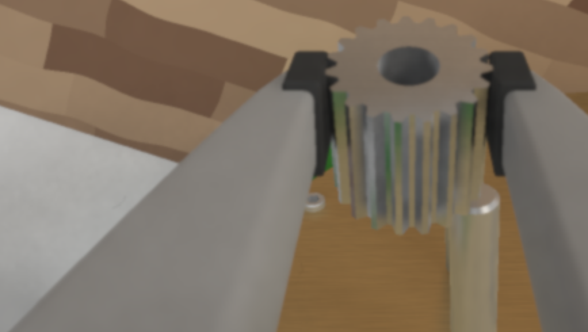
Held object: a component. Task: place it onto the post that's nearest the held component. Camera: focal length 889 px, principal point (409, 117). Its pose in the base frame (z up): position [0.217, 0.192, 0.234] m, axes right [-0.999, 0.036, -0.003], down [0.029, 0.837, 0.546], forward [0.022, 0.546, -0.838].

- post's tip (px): (474, 194)
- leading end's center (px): (408, 177)
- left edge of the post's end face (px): (453, 195)
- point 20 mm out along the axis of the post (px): (474, 93)
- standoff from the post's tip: 4.7 mm
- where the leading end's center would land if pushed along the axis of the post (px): (409, 199)
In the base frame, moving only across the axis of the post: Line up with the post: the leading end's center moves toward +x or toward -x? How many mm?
-x, 10.9 mm
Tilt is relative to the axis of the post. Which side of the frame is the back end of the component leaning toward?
Right
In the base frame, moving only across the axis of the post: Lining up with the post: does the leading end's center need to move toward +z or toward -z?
-z
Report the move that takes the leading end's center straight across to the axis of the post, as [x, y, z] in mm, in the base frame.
[-10.9, 0.0, -1.0]
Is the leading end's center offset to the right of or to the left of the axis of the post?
left
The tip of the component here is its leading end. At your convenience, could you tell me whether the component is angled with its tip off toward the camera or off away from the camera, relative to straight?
Away
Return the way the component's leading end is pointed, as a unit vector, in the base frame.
[0.04, 0.99, -0.17]
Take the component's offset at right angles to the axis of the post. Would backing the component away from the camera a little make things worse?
No
